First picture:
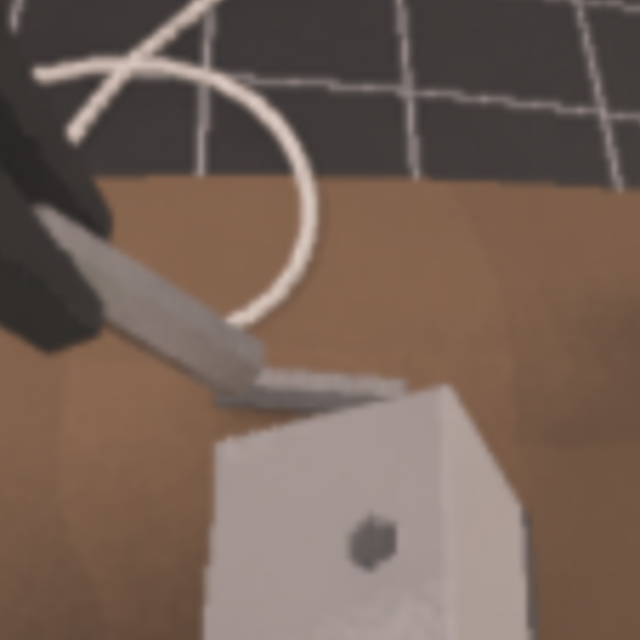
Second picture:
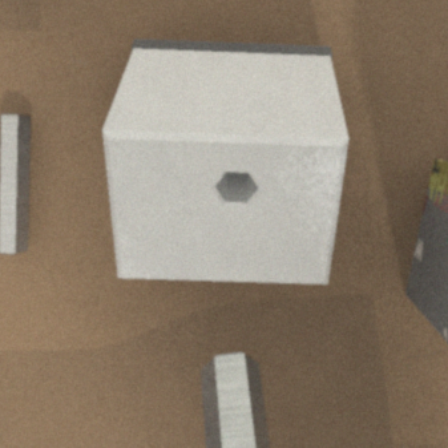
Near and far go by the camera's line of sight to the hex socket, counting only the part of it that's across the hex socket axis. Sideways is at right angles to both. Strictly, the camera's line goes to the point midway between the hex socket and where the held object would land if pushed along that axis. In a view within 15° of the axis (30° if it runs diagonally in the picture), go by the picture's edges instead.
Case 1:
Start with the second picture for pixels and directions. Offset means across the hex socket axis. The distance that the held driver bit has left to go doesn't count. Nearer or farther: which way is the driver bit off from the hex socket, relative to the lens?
Nearer
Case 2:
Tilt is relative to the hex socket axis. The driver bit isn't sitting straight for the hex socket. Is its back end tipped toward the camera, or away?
Away
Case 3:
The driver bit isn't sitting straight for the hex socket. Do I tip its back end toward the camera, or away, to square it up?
Toward
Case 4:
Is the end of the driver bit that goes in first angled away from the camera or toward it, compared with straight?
toward
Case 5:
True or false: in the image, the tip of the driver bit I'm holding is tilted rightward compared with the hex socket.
False
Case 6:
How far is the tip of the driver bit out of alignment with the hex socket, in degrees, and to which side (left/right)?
8 degrees, left
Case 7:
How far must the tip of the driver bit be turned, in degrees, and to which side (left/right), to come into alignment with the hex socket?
8 degrees, right
